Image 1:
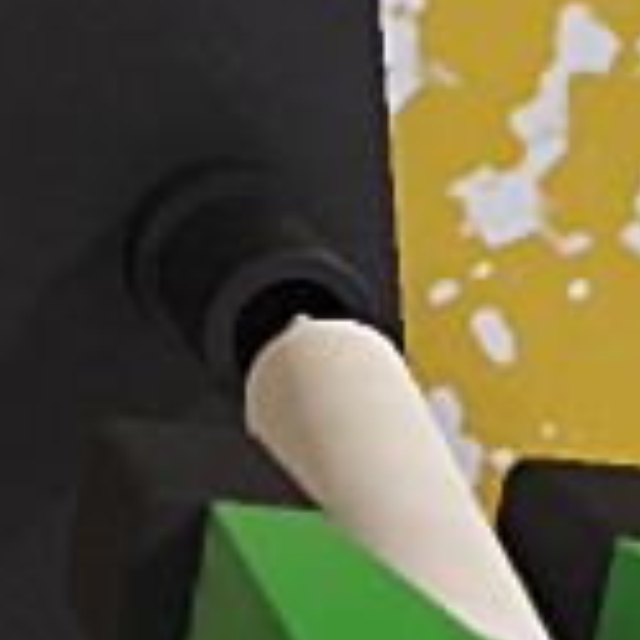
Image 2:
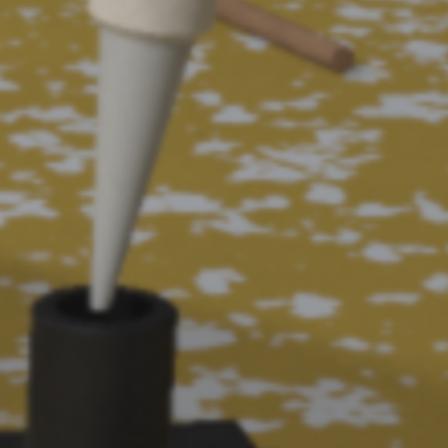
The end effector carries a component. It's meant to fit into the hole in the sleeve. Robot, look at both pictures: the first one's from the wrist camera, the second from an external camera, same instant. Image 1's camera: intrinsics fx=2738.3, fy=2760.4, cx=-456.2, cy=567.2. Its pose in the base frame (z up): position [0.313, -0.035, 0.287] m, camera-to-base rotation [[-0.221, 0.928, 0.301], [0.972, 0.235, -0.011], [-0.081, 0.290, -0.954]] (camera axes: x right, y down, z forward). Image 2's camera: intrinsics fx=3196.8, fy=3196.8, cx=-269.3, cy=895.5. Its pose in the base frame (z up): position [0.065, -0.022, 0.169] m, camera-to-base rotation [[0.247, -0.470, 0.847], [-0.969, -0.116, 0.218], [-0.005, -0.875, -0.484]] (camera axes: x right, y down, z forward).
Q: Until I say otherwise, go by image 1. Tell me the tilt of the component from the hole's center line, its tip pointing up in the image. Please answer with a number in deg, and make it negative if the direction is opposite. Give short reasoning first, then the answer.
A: Tip at [300, 326]
50 mm back along its center line: [357, 482]
If it were straight, that would be at [453, 500]
The difference has a component of 15.0 px up in the image
At about 16.28 px/mm, that's 15.0 / 16.28 = 0.9 mm
Its back end leans asin(0.9 / 50) = 1° that way, so its tip points down in the image
=> -1
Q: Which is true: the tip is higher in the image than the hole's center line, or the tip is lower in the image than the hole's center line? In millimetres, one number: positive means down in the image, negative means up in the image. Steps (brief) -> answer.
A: Tip at [300, 326], hole at [292, 337]
Gap along the axis ≈ 0.2 mm
Pushed straight in, it lands at [300, 325]
Its miss has a component of 11.7 px up in the image
Scale that way ≈ 12.82 px/mm
Offset = 11.7 / 12.82 = 0.9 mm
=> -0.9
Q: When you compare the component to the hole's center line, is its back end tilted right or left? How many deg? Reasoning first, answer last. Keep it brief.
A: Tip at [300, 326]
50 mm back along its center line: [357, 482]
If it were straight, that would be at [453, 500]
The difference has a component of 95.8 px left
At about 17.02 px/mm, that's 95.8 / 17.02 = 5.6 mm
Its back end leans asin(5.6 / 50) = 6° that way, so its tip points right
=> 6° left
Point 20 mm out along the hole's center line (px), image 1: [343, 397]
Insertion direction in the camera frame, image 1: [0.08, -0.29, 0.95]
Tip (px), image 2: [100, 306]
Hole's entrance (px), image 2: [104, 306]
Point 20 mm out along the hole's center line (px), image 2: [116, 88]
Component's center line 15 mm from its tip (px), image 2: [127, 146]
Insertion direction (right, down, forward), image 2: [0.00, 0.88, 0.48]
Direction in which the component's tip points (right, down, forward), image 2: [-0.11, 0.86, 0.50]
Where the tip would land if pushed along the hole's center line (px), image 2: [99, 309]
